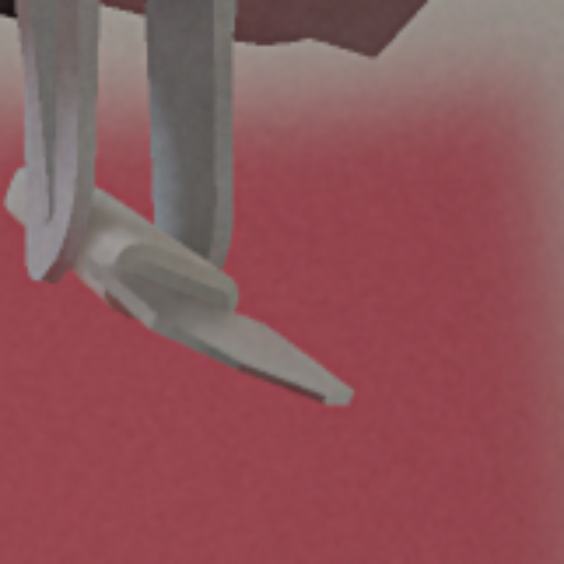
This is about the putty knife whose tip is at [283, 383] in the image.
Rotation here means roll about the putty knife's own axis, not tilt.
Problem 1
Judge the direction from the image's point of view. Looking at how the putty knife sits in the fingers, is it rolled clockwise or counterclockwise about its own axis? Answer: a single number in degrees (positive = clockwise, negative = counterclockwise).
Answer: 8

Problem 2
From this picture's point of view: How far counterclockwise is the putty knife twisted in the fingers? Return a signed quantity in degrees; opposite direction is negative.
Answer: -8

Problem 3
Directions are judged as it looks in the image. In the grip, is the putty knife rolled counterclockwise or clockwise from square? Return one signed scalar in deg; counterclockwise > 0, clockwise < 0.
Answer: -8

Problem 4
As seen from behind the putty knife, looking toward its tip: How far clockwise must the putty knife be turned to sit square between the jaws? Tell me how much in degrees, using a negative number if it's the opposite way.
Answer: 8
